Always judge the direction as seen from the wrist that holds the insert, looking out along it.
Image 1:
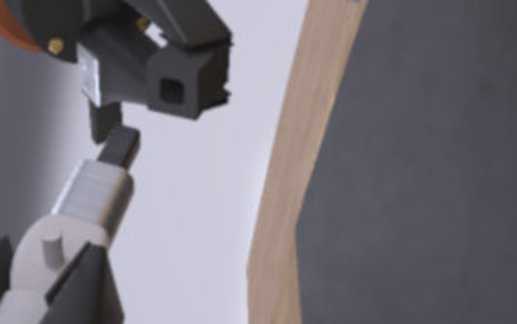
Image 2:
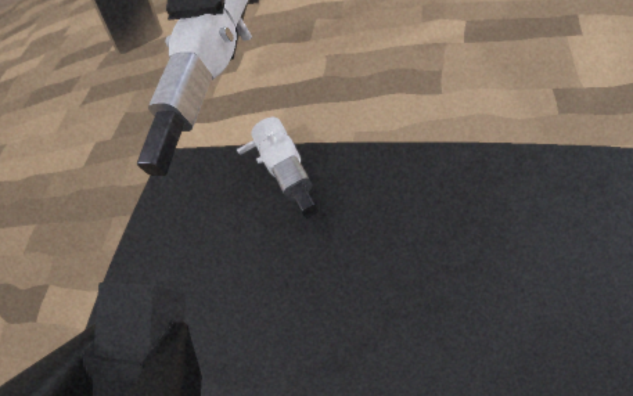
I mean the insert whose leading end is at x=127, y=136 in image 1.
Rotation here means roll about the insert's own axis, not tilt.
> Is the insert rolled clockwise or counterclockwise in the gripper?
clockwise
